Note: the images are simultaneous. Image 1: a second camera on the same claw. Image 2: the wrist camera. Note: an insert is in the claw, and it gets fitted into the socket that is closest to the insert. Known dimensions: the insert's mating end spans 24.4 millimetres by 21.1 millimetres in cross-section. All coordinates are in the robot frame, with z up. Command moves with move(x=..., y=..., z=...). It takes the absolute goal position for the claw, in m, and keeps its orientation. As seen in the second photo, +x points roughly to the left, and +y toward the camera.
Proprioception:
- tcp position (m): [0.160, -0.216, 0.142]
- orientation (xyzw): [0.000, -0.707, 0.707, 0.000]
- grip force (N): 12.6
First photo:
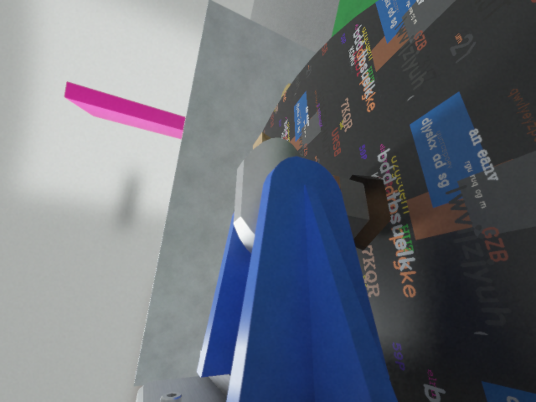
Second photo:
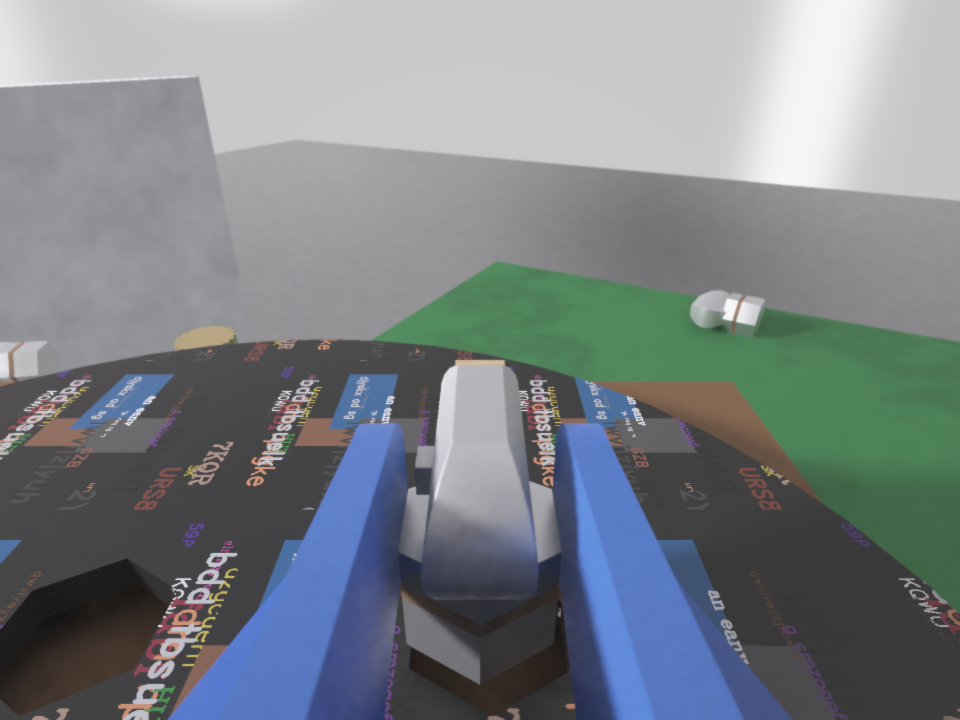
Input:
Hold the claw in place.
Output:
move(x=0.160, y=-0.216, z=0.142)

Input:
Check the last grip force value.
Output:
12.6 N

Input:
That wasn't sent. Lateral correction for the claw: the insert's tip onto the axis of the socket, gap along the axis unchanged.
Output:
move(x=0.158, y=-0.217, z=0.142)
